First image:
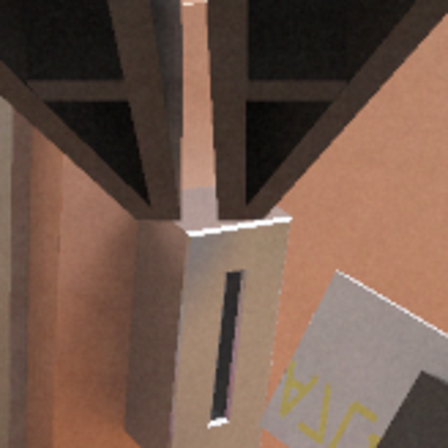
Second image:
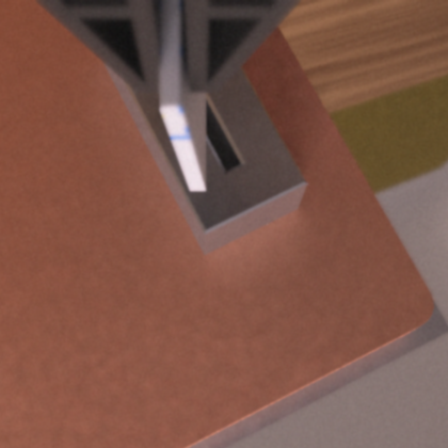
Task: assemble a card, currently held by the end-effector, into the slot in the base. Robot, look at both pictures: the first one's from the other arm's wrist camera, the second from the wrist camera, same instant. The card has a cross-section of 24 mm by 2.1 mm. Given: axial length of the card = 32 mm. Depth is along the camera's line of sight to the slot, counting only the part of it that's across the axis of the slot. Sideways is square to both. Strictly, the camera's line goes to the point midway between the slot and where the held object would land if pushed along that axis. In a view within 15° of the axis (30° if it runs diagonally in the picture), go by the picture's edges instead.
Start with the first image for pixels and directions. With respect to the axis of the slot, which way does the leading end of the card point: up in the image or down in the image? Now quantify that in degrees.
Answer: Down, 4°
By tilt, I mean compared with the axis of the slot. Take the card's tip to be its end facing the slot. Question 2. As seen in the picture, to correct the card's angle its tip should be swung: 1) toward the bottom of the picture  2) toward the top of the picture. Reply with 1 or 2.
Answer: 2
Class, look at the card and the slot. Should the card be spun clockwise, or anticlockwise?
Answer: anticlockwise
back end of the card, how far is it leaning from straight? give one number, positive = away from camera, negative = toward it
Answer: +4°
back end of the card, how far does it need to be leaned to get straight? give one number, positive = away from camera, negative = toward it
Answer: -4°
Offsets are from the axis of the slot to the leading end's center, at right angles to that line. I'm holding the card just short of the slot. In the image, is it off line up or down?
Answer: up
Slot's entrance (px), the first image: (227, 350)
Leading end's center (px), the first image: (300, 349)
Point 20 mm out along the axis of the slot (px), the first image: (304, 415)
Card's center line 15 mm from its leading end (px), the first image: (372, 397)
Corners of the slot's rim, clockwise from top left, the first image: (228, 275), (244, 272), (226, 419), (212, 423)
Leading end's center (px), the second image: (198, 105)
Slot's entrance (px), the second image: (196, 98)
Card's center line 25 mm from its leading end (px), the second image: (178, 24)
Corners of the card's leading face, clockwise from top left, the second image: (190, 22), (205, 22), (206, 191), (190, 191)
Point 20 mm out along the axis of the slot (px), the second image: (195, 35)
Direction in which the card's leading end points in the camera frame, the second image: [0.08, 0.14, 0.99]
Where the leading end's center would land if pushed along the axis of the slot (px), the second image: (198, 141)
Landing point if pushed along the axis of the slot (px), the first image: (248, 308)
